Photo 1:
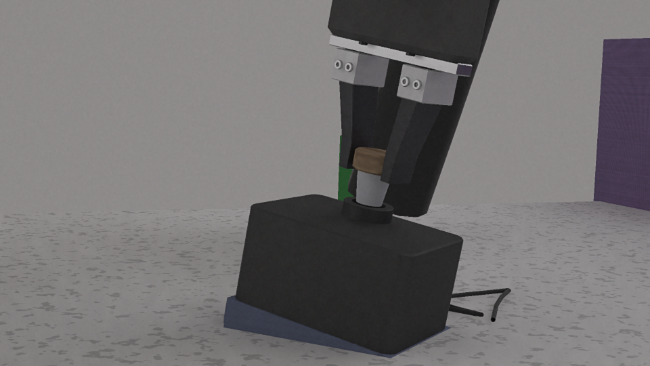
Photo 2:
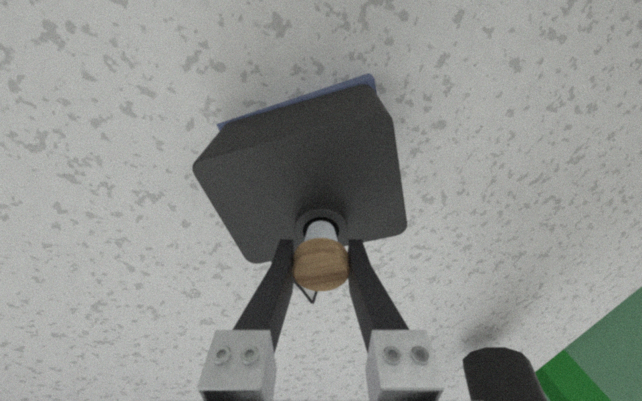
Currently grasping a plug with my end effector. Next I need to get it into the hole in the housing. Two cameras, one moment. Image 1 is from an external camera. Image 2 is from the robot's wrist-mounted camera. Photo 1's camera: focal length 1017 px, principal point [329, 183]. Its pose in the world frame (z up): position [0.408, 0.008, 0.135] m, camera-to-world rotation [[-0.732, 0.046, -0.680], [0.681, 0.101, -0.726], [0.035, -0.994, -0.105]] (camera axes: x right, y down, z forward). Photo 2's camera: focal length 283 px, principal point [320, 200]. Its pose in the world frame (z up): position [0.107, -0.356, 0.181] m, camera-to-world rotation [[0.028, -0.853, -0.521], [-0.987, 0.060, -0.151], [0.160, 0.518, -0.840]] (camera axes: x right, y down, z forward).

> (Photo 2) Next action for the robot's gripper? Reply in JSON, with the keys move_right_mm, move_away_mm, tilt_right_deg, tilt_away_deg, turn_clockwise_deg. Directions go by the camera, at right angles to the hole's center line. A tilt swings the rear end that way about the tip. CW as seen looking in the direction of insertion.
{"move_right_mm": 0.0, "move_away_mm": 0.0, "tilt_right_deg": 0, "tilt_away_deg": 0, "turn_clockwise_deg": 0}
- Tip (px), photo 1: [368, 203]
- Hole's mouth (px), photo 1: [368, 203]
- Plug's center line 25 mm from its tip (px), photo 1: [377, 158]
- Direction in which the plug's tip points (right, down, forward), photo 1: [-0.18, 0.97, 0.18]
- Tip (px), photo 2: [320, 231]
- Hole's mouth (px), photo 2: [320, 231]
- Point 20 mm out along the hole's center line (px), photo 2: [320, 259]
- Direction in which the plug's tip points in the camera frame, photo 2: [0.00, -0.56, 0.83]
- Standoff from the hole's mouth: 0.000 m
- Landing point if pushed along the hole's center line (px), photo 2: [320, 231]
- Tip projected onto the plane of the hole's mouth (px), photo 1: [368, 203]
